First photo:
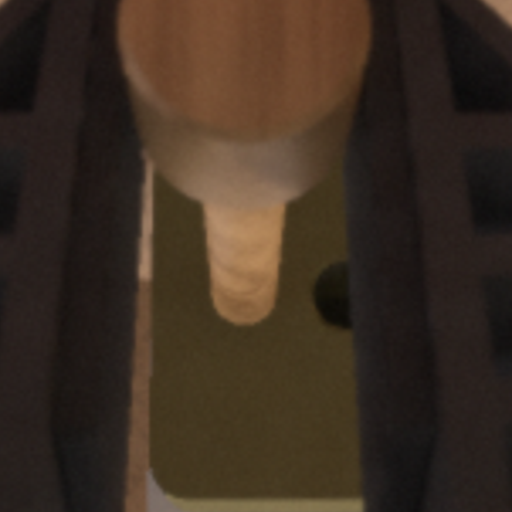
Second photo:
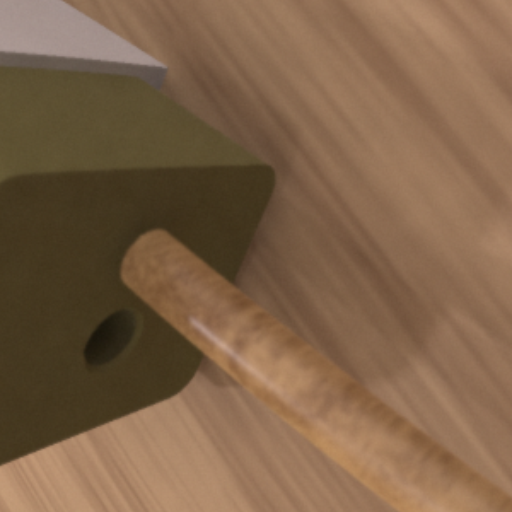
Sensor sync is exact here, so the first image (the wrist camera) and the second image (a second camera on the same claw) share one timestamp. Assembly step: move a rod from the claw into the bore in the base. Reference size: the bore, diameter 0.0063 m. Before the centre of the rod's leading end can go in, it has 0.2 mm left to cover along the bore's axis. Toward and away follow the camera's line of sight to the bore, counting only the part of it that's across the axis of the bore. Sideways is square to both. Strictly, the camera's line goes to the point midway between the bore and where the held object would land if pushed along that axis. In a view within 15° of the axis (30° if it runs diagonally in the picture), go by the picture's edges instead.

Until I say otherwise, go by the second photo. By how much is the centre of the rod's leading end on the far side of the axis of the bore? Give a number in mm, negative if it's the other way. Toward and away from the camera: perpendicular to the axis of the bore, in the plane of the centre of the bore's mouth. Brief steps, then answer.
The second photo: tip at (142, 255), bore at (113, 341)
The first photo: tip at (244, 294), bore at (348, 293)
Let g be the gap along the axis, d the offset away from the second photo's camera, and s the offset downward in the second photo
s ≈ -7.3 mm
In the second photo it looks -3.1 mm out along the axis: 0.85 g + 0.53 d + 0.03 s = -3.1
In the first photo it looks -3.0 mm out along the axis: 0.22 g + 0.93 d - 0.3 s = -3.0
Solving: g = 0.1 mm, d = -5.6 mm
So: -5.6
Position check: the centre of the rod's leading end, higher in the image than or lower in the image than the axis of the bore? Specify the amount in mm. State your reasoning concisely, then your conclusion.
Tip at (142, 255), bore at (113, 341)
Gap along the axis ≈ 0.2 mm
Pushed straight in, it lands at (141, 254)
Its miss has a component of 83.0 px up in the image
Scale that way ≈ 11.42 px/mm
Offset = 83.0 / 11.42 = 7.3 mm
So: higher, 7.3 mm
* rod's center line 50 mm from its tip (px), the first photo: (244, 110)
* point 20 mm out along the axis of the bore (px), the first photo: (366, 238)
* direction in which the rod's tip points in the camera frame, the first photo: [0.00, 0.32, 0.95]
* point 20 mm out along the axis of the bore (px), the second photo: (273, 484)
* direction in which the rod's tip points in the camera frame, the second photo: [-0.79, -0.56, 0.25]
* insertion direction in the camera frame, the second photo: [-0.79, -0.56, 0.25]
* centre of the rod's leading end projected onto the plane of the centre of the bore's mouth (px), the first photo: (244, 295)
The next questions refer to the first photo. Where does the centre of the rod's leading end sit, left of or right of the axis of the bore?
left
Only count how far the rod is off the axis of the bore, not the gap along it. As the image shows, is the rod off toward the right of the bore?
No
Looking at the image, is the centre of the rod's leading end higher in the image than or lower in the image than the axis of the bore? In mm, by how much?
lower, 0.1 mm
